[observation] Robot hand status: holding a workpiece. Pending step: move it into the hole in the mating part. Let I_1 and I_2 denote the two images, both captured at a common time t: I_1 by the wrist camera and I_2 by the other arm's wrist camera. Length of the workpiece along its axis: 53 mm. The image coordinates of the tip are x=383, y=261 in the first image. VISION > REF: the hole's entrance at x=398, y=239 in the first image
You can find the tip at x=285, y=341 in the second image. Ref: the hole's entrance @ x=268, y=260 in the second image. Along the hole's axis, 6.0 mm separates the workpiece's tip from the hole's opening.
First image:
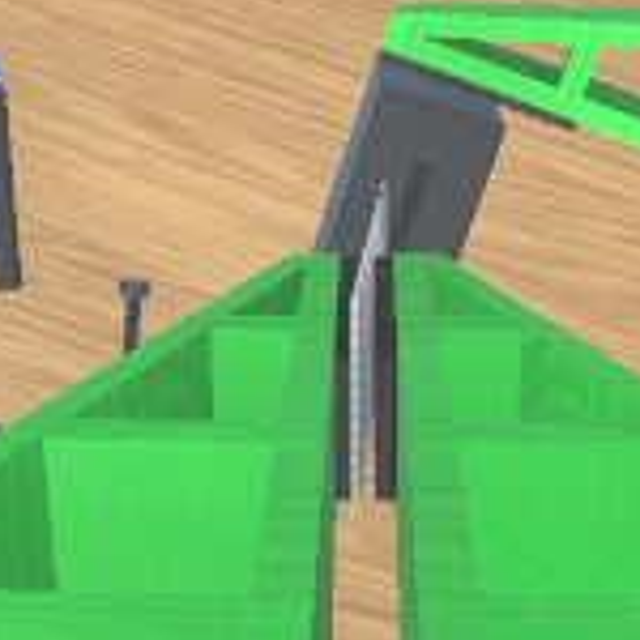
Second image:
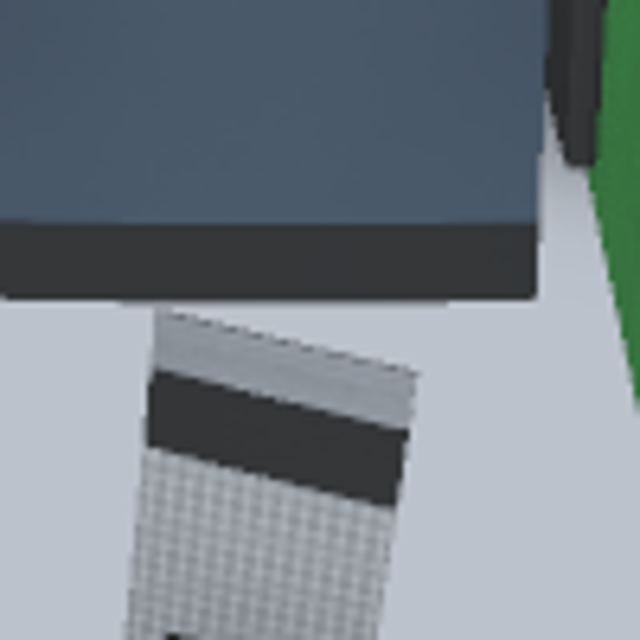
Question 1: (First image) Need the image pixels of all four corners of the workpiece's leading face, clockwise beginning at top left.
x=381, y=185, x=386, y=185, x=384, y=336, x=380, y=336
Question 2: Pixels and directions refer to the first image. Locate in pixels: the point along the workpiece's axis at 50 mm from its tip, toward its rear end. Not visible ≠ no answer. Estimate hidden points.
x=356, y=398
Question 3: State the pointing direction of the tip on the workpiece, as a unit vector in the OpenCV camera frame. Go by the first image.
[0.04, -0.14, 0.99]
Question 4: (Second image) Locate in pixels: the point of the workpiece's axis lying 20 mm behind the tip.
x=252, y=601
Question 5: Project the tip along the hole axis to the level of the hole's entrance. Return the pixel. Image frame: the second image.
x=285, y=252
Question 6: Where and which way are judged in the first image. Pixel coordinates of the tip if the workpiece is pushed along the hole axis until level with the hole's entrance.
x=382, y=244
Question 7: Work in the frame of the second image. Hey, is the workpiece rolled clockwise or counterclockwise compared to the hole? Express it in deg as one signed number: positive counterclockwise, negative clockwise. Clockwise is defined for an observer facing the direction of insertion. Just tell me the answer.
18
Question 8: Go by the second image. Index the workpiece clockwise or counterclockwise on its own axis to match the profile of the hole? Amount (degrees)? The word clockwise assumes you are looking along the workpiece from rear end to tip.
Clockwise, 18 degrees
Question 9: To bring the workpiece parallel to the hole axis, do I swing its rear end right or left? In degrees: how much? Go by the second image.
Right, 6 degrees
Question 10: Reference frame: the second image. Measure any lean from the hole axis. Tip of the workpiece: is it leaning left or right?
Right.
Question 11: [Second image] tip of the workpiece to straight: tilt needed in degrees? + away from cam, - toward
+5°
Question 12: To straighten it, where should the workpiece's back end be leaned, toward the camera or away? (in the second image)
It should be leaned toward the camera.
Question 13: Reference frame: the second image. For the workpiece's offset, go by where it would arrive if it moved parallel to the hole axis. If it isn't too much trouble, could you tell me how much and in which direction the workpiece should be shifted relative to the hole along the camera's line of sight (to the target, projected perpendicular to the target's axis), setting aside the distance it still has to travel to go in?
1 mm toward the camera
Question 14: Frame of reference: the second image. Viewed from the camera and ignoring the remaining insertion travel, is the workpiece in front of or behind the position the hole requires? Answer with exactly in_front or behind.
behind
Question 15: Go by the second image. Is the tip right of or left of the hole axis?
Right
